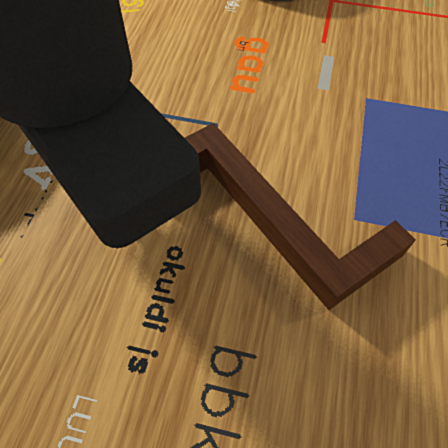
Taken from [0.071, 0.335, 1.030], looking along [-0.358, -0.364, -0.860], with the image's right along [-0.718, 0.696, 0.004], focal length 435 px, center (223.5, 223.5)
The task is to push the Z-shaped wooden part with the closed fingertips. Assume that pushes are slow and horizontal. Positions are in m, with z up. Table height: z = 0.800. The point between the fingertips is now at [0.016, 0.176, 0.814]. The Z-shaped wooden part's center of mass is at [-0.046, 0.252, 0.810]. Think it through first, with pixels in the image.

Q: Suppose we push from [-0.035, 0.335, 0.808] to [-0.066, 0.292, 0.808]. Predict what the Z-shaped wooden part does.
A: Center of mass: [266, 208]
Path: [365, 319] to [338, 232]
Looking along the push, its line passes 0.039 m right of the center of mass.
Pushing on the right turns it counterclockwise.
Answer: It slides, and turns counterclockwise by about 15° (seen from above).
